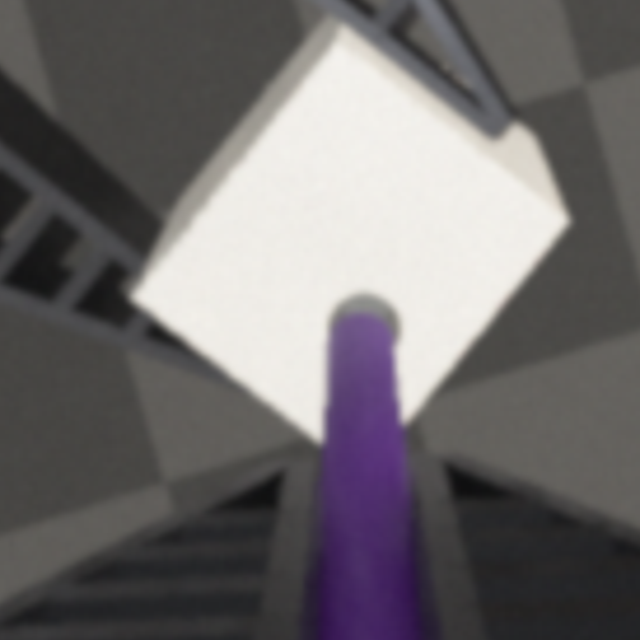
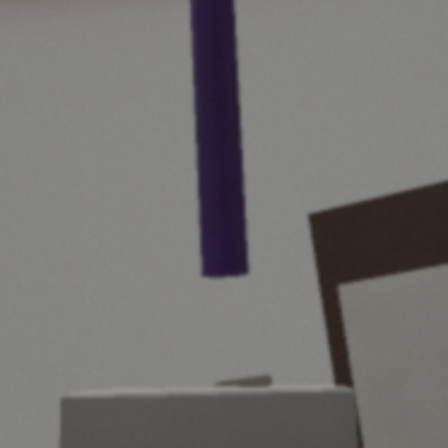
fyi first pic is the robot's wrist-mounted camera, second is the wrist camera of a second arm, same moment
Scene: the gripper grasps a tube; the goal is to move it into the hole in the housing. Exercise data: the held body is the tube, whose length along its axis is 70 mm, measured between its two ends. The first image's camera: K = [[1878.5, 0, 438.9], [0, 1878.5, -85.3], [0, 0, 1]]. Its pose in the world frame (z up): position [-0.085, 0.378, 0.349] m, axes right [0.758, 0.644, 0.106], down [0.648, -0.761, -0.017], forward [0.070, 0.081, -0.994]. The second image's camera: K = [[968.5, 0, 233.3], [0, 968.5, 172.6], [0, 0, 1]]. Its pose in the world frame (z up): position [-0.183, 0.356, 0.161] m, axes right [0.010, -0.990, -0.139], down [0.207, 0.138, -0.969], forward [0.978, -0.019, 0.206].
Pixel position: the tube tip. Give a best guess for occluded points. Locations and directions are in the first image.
(360, 346)

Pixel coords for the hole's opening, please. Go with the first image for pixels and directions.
(364, 329)

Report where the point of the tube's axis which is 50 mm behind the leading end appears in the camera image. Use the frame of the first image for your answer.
(367, 561)

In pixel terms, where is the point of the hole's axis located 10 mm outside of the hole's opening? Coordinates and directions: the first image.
(362, 359)

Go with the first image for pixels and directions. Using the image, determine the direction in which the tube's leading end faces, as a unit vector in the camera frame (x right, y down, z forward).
[-0.05, -0.05, 1.00]

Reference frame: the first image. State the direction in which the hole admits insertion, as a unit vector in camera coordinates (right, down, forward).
[-0.03, -0.07, 1.00]

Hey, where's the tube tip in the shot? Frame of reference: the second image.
(225, 275)

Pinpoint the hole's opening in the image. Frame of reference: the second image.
(242, 387)

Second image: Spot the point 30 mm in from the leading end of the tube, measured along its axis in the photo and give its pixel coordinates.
(215, 63)

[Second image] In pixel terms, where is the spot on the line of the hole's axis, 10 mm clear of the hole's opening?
(241, 312)

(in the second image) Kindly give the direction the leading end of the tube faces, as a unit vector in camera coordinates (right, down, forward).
[0.05, 0.98, -0.21]

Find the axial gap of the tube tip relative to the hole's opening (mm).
15 mm

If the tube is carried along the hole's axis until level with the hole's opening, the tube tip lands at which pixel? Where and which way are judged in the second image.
(227, 388)

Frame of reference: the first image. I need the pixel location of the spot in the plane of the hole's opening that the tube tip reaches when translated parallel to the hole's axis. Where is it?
(362, 302)

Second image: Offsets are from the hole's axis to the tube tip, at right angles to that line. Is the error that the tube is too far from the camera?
No

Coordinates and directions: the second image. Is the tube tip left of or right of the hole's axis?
Left

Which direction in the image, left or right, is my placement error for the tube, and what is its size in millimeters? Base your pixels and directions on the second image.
Left, 2 mm

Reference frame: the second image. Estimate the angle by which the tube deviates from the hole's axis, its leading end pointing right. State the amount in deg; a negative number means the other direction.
2

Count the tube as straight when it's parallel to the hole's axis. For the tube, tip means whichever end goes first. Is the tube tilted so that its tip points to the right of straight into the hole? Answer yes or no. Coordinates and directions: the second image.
yes
